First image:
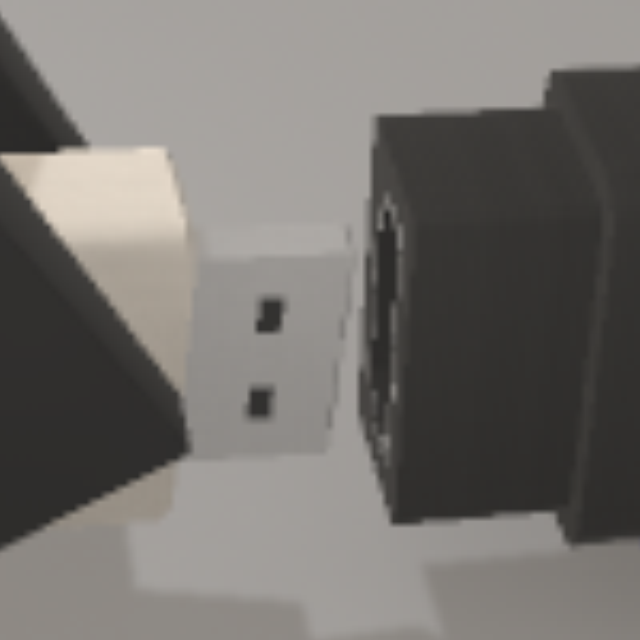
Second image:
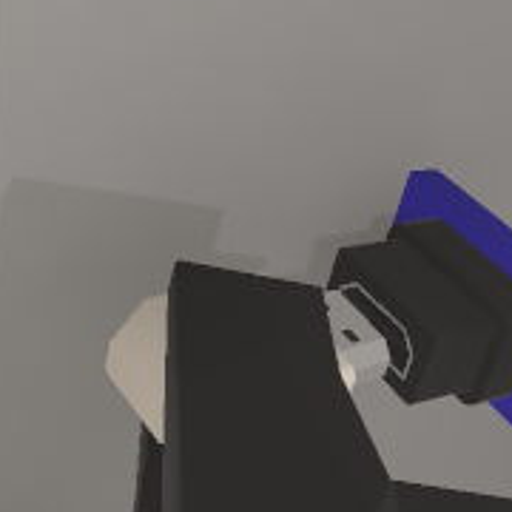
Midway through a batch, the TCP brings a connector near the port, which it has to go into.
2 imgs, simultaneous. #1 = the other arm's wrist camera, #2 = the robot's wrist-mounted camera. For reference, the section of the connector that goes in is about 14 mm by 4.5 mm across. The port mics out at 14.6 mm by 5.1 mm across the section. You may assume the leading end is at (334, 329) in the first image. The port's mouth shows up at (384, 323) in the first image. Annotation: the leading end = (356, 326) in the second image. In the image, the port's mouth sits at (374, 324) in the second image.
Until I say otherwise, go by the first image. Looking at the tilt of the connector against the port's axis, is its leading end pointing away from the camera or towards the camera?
away
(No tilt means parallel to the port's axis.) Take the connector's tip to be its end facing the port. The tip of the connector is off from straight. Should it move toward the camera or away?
toward
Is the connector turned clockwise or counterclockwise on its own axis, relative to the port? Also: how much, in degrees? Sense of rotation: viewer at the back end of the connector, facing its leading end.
4 degrees clockwise
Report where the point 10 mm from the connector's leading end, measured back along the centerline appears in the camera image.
(153, 339)
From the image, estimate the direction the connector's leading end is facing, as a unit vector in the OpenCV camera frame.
[0.94, -0.08, 0.32]
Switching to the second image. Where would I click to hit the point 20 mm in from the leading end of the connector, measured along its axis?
(227, 363)
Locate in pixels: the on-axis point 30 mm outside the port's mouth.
(170, 365)
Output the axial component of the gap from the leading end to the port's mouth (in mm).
2.7
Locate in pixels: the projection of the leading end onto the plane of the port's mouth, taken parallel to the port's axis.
(373, 323)
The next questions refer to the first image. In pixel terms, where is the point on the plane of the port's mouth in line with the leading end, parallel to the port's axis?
(383, 325)
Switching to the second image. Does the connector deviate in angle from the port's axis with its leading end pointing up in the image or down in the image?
up
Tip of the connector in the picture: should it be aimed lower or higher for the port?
lower
